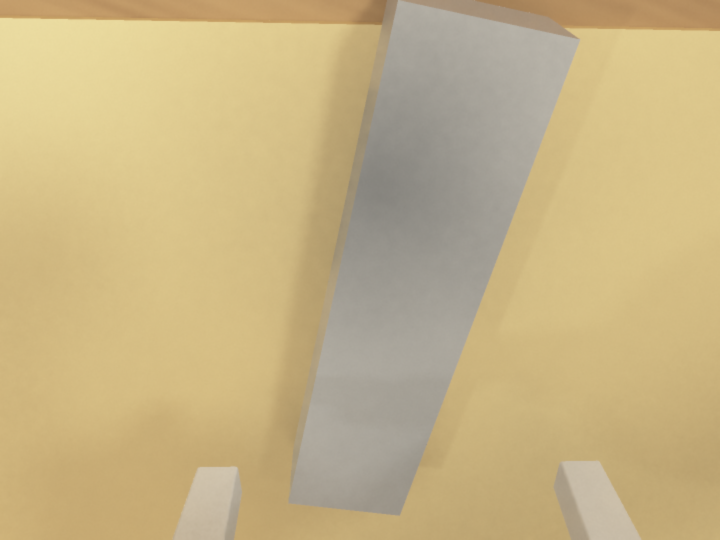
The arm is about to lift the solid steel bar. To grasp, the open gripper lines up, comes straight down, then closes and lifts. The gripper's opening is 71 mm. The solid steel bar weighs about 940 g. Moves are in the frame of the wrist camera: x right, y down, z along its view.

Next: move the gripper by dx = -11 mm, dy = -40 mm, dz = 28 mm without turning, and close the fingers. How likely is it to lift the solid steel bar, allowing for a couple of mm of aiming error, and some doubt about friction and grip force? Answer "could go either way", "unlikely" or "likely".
likely

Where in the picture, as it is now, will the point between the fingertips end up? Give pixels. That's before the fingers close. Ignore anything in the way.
(352, 294)

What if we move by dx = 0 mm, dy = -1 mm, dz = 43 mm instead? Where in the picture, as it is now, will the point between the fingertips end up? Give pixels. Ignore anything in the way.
(388, 424)

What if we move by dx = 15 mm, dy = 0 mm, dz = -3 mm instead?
(466, 481)

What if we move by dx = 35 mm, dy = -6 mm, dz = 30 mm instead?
(521, 419)

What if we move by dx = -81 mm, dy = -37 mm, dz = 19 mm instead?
(76, 307)

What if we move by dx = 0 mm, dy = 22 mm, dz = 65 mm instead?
(386, 476)

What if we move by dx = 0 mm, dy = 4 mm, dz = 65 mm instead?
(386, 422)
